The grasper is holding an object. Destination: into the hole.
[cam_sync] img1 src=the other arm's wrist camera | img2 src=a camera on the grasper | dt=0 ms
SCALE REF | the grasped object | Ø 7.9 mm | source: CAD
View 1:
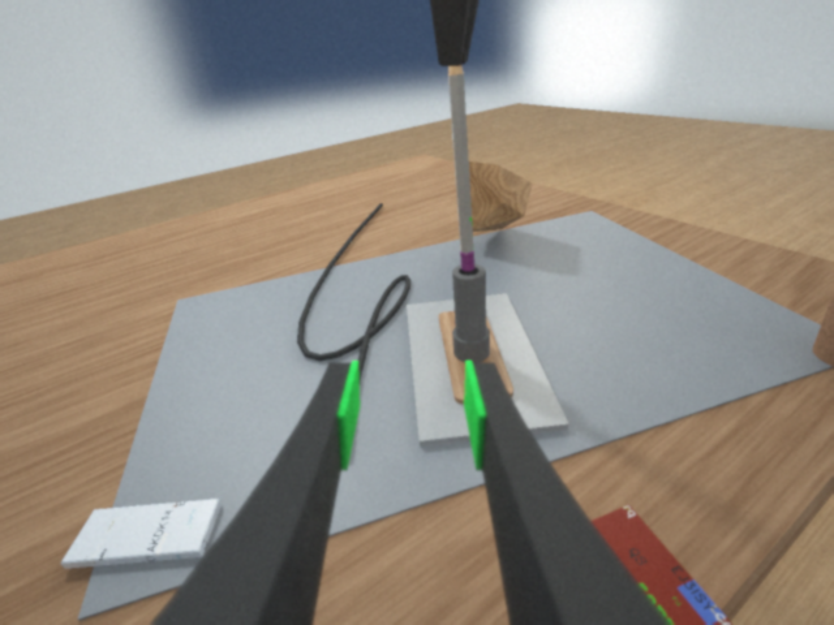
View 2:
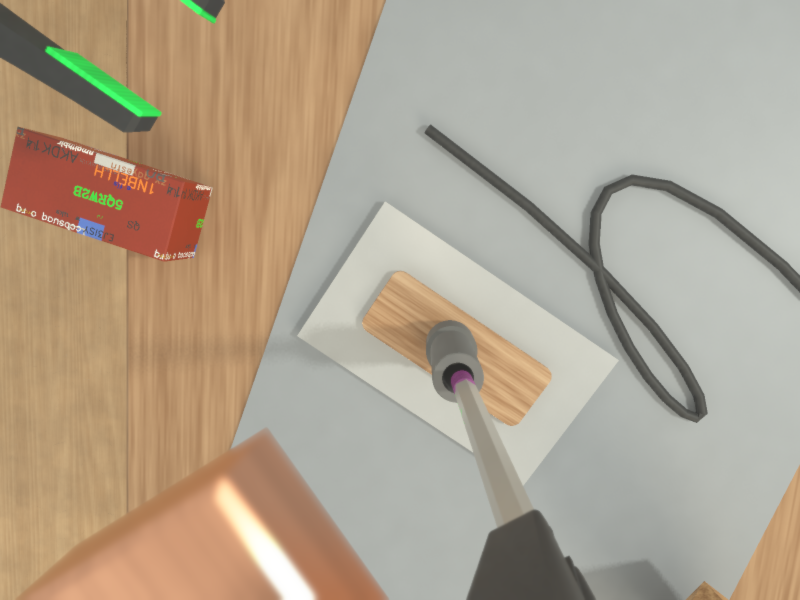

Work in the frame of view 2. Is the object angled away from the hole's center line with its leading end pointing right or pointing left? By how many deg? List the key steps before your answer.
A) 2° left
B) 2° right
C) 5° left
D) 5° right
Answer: Leading end at (461, 380)
50 mm back along its center line: (482, 433)
If it were straight, that would be at (474, 432)
The difference has a component of 7.0 px right
At about 3.69 px/mm, that's 7.0 / 3.69 = 1.9 mm
Its tail end leans asin(1.9 / 50) = 2° that way, so its leading end points left
Final answer: A
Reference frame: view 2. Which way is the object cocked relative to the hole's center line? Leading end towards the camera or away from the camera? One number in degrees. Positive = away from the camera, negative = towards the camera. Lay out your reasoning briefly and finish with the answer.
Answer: If it were straight, the object would be seen about 17° from end-on
It's seen about 18° from end-on
Its tail end leans 18 - 17 = 1° away from the camera, so its leading end points towards the camera
Final answer: -1
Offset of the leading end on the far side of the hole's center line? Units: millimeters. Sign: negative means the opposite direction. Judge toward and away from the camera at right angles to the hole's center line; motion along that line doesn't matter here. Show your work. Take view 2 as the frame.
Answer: View 2: leading end at (461, 380), hole at (458, 378)
View 1: leading end at (468, 269), hole at (468, 270)
Let g be the gap along the axis, d the offset away from view 2's camera, and s the offset to the right in view 2
s ≈ 1.0 mm
In view 2 it looks 1.0 mm out along the axis: 0.28 g + 0.96 d - 0.01 s = 1.0
In view 1 it looks 0.9 mm out along the axis: 0.88 g + 0.39 d + 0.26 s = 0.9
Solving: g = 0.3 mm, d = 1.0 mm
Final answer: 1.0
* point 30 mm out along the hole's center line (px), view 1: (467, 220)
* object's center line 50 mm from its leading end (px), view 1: (462, 182)
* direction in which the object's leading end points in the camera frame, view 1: [0.12, 0.87, 0.48]
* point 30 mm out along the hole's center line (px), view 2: (464, 405)
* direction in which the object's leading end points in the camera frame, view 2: [0.00, -0.14, 0.99]
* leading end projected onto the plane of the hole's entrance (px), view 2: (461, 380)
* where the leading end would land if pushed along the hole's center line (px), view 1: (468, 269)
